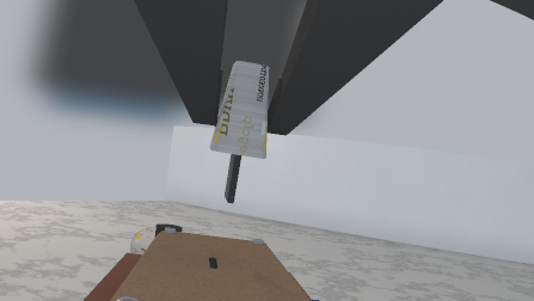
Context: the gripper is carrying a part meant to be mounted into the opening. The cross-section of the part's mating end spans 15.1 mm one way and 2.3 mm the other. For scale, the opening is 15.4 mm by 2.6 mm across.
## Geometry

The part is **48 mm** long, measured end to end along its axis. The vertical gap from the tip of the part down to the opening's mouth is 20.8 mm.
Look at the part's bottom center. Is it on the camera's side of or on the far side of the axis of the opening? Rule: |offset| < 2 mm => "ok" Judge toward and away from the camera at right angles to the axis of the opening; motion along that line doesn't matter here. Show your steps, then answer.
Bottom at (228, 199), opening at (213, 262)
Gap along the axis ≈ 20.8 mm
Pushed straight in, it lands at (221, 256)
Its miss has a component of 7.6 px away from the camera
Scale that way ≈ 0.64 px/mm
Offset = 7.6 / 0.64 = 11.9 mm
=> far side
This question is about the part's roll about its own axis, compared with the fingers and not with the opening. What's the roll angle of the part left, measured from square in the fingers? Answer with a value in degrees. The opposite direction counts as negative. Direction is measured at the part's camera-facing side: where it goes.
-4
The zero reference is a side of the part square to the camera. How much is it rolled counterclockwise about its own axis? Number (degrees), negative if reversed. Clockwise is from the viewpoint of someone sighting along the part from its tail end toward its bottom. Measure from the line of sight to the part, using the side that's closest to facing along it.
+7
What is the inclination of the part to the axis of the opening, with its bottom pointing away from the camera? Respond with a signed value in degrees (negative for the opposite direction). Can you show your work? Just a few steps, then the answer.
If it were straight, the part would be seen about 86° from end-on
It's seen about 80° from end-on
Its tail end leans 86 - 80 = 6° towards the camera, so its bottom points away from the camera
=> +6
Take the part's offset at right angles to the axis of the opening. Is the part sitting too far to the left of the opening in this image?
No
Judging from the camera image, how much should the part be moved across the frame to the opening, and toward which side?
2.4 mm toward the left
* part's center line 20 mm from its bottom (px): (237, 143)
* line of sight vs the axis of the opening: 77 degrees
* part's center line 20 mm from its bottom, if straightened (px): (236, 143)
